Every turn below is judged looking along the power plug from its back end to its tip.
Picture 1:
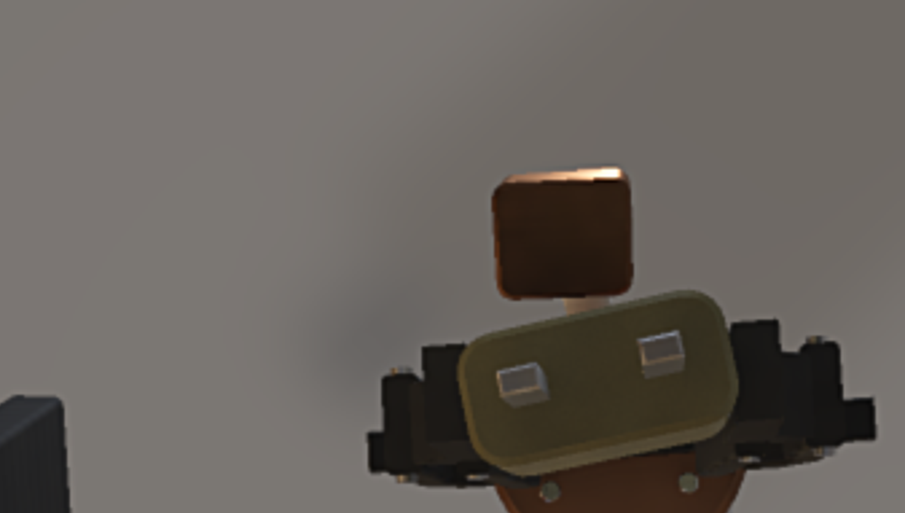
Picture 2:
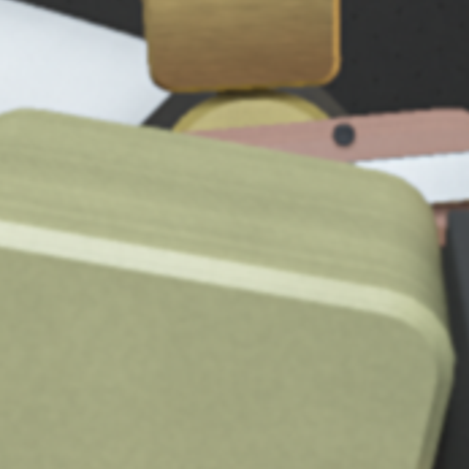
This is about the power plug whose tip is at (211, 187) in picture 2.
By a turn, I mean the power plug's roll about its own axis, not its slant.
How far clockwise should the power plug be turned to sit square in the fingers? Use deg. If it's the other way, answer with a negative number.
-8.2

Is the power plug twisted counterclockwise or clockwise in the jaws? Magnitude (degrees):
8.2 degrees clockwise
